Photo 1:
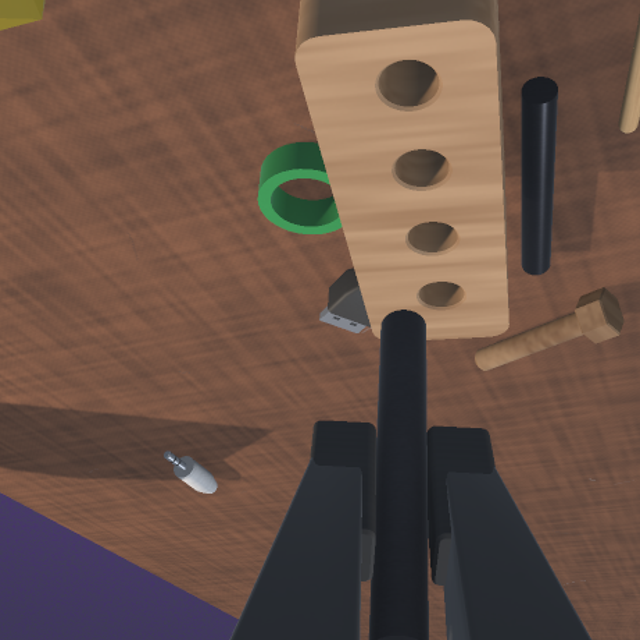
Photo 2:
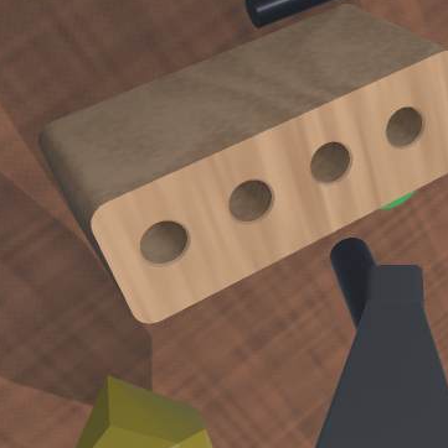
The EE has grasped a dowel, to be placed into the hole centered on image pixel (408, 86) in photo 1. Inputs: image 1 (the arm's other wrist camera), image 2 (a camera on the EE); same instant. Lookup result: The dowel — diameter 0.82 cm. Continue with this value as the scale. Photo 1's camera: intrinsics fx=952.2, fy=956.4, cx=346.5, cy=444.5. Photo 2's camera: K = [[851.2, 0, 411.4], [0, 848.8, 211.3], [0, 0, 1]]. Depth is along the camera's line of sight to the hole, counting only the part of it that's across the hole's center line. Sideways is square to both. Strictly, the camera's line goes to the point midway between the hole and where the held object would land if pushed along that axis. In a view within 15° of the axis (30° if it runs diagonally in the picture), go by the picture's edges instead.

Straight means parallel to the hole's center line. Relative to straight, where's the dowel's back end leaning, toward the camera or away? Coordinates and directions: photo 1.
It's leaning toward the camera.
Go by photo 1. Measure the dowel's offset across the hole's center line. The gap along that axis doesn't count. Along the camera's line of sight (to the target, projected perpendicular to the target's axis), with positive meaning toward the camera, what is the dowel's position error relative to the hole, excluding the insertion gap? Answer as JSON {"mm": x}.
{"mm": -29.0}
